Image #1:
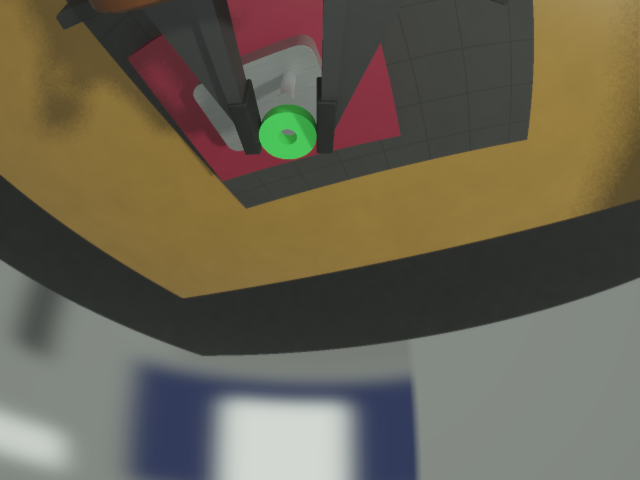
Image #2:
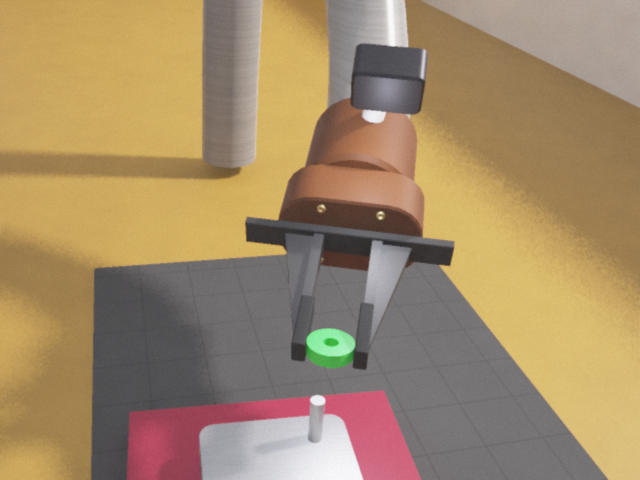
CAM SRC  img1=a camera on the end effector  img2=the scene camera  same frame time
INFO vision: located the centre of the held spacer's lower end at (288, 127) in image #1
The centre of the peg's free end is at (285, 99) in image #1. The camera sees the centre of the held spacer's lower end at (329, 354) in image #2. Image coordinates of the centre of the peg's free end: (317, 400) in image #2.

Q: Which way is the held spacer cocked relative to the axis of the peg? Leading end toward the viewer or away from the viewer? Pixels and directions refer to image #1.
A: away
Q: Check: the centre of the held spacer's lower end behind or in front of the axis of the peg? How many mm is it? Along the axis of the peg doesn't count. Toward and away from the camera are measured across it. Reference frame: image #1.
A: in front, 3.0 mm
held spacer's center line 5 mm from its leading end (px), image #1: (287, 134)
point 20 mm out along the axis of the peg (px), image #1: (281, 120)
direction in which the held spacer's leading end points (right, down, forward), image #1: [0.00, -0.81, 0.59]
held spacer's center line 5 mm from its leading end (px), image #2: (330, 346)
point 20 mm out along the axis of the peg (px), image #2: (320, 370)
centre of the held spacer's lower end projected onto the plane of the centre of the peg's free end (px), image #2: (325, 398)
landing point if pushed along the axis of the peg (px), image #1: (292, 95)
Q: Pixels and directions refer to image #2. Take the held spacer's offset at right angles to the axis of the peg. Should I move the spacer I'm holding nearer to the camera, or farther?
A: I should move it nearer.
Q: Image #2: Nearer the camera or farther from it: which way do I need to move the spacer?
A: Nearer the camera.
